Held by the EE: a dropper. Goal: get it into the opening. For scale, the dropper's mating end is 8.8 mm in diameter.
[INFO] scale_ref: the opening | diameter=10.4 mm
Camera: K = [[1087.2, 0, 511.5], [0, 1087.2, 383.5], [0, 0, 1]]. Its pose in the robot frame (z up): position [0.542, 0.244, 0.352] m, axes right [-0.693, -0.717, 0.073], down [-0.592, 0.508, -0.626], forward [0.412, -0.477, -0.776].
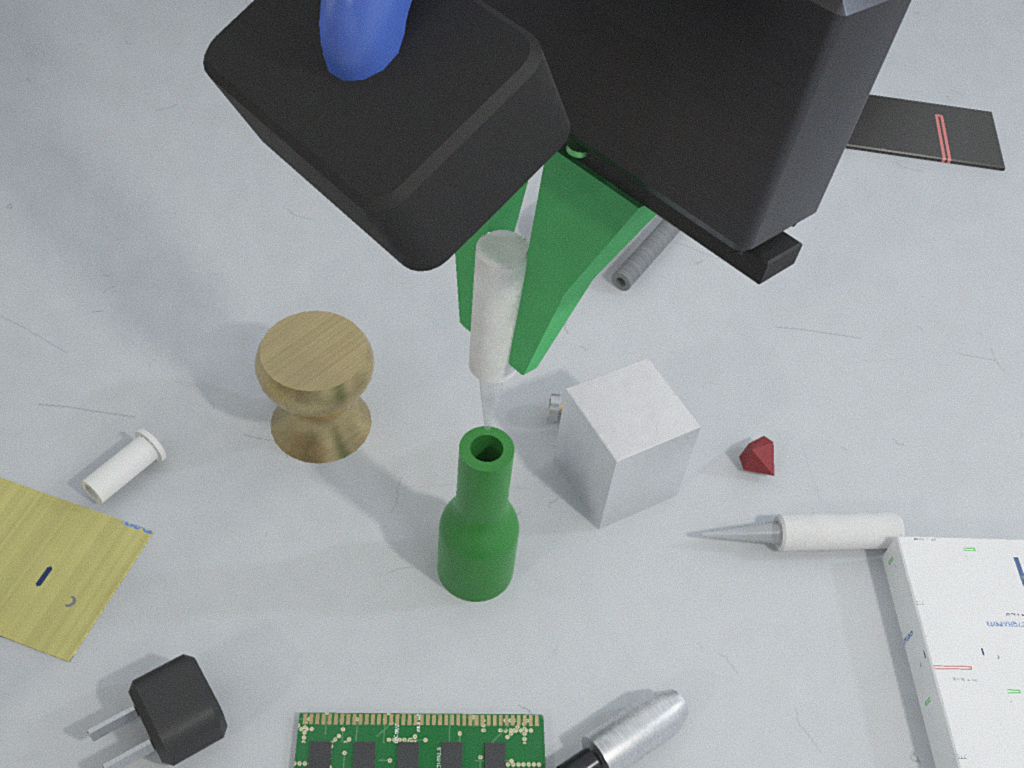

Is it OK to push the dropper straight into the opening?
Yes. It's lined up and straight, so slide it straight in.
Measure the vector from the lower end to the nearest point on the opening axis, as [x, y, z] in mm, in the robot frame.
[0.0, -0.6, 0.0]
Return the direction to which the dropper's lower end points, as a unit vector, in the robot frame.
[0.00, 0.00, -1.00]
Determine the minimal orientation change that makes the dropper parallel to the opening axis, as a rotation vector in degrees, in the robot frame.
[0, 0, 0]
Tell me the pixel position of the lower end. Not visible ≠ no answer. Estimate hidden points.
[487, 427]
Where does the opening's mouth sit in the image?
[486, 448]
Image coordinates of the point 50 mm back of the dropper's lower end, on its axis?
[497, 316]
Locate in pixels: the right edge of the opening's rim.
[503, 449]
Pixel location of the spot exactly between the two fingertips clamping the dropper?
[497, 347]
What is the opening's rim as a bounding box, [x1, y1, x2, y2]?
[470, 434, 503, 462]
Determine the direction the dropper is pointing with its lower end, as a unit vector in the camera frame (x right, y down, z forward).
[-0.07, 0.62, 0.78]
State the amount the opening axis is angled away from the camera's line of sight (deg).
36°
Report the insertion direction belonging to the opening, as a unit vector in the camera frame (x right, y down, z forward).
[-0.07, 0.63, 0.78]
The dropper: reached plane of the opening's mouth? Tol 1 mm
no
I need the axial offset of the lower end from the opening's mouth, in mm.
11.4 mm
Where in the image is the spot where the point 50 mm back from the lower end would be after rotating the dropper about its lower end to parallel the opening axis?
[497, 316]
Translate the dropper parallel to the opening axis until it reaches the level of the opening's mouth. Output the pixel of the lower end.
[485, 449]
